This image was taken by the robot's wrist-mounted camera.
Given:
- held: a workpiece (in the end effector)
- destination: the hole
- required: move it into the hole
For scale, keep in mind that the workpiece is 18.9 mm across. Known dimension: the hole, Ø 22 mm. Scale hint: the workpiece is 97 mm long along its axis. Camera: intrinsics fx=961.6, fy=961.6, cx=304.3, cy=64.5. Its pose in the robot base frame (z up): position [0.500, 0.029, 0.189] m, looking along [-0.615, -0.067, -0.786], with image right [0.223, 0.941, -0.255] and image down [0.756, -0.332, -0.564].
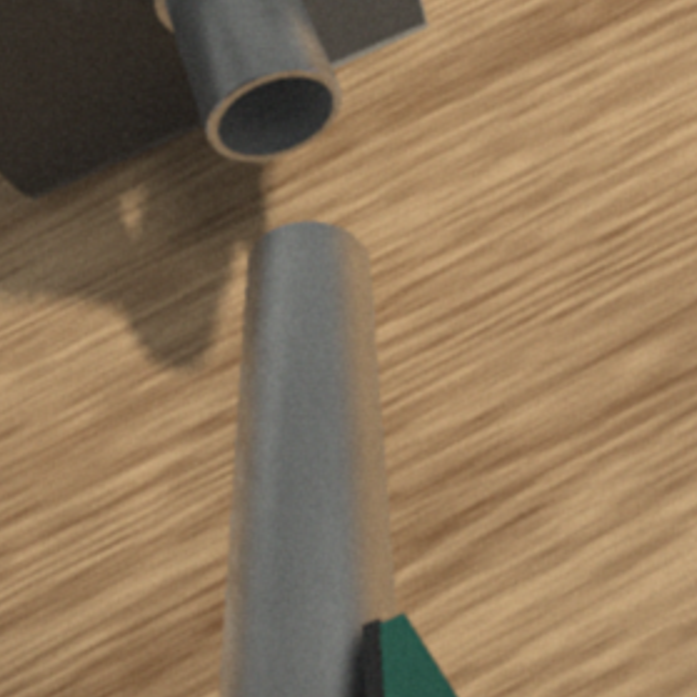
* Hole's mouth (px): [276, 117]
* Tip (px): [308, 265]
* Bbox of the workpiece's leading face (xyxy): [247, 221, 370, 307]
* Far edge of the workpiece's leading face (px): [319, 306]
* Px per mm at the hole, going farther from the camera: 3.3
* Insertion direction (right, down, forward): [-0.31, -0.72, 0.62]
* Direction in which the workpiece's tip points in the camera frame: [0.00, -0.58, 0.82]
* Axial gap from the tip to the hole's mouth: 33 mm
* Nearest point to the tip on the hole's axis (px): [337, 276]
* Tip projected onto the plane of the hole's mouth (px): [249, 102]

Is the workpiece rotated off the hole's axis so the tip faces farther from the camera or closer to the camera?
Farther

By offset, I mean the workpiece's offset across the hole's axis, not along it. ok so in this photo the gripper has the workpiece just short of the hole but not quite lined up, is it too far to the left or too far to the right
too far to the left

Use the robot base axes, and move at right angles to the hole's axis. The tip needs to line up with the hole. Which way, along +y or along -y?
+y

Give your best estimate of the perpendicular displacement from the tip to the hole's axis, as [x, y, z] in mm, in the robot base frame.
[-0.3, 3.0, -7.3]

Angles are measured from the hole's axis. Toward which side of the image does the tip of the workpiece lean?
Right

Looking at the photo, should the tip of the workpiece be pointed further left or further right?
It should be pointed further left.

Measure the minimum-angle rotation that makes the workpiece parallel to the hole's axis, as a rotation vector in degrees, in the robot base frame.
[-2, 19, 13]

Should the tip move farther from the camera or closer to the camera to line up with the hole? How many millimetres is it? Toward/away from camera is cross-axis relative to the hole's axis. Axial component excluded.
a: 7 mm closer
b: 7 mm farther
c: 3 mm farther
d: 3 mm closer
b

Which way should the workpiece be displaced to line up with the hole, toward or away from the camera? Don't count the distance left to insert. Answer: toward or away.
away

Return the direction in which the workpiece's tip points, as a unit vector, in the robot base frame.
[-0.94, 0.14, -0.32]
